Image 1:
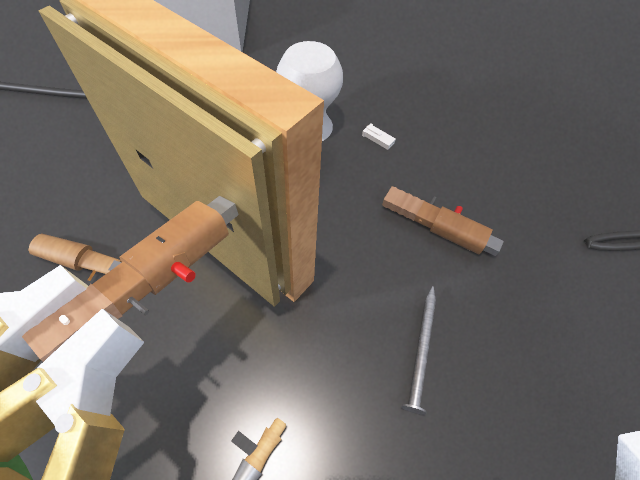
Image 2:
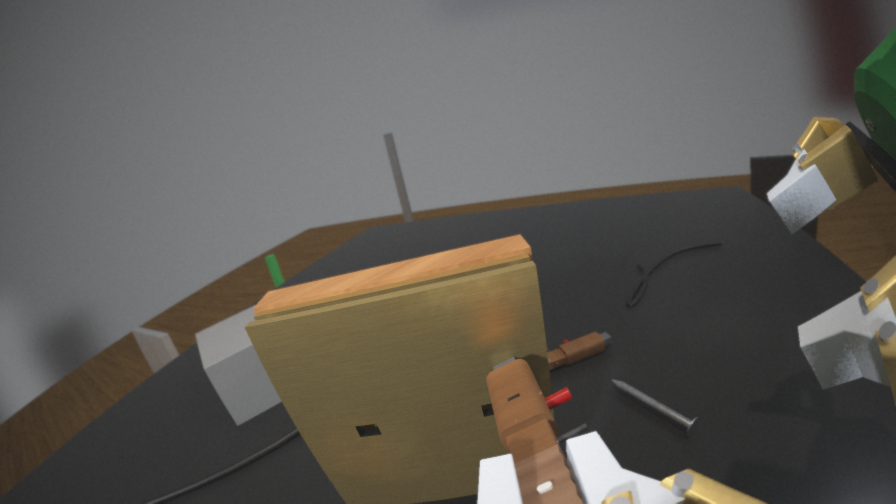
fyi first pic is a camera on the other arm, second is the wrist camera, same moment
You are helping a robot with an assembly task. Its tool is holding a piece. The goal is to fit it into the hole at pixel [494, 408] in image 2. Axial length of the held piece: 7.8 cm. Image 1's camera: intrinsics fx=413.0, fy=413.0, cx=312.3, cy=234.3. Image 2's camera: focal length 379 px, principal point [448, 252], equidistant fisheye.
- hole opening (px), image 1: [224, 222]
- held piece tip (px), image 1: [229, 205]
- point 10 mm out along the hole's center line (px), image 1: [207, 237]
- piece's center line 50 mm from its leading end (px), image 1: [118, 290]
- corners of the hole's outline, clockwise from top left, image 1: [215, 211], [231, 224], [234, 232], [218, 220]
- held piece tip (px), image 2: [506, 367]
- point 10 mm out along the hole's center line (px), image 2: [498, 424]
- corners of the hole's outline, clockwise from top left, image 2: [481, 405], [505, 400], [507, 411], [483, 417]
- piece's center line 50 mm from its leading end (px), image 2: [535, 452]
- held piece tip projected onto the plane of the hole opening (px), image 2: [506, 366]
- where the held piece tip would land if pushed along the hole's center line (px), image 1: [230, 204]
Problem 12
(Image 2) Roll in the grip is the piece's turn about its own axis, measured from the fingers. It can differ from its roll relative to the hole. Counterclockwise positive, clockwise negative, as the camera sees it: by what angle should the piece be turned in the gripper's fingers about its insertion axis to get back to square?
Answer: -15.1°
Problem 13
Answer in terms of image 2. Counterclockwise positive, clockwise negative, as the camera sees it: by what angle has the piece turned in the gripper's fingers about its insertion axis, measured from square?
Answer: 15.1°
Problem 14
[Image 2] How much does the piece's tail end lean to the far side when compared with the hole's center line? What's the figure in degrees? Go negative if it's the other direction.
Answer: -6.1
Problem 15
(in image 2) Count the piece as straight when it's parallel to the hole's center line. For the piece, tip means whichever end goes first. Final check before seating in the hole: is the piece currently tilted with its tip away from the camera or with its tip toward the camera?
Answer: It is tilted with its tip 6.1° away from the camera.
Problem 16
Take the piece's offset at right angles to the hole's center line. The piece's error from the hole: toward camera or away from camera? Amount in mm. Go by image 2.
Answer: Toward camera, 21 mm.
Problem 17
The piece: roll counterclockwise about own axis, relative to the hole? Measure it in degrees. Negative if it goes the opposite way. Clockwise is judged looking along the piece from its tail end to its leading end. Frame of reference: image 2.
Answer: 15.0
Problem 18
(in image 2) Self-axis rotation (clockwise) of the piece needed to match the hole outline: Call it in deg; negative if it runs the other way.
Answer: 15.0
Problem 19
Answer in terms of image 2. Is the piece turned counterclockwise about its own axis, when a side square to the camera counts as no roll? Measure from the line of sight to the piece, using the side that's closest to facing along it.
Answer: yes
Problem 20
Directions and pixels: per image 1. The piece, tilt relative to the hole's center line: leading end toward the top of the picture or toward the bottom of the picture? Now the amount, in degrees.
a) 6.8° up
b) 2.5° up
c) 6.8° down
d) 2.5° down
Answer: d
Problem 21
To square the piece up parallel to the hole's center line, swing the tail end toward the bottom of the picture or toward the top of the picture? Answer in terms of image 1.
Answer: down
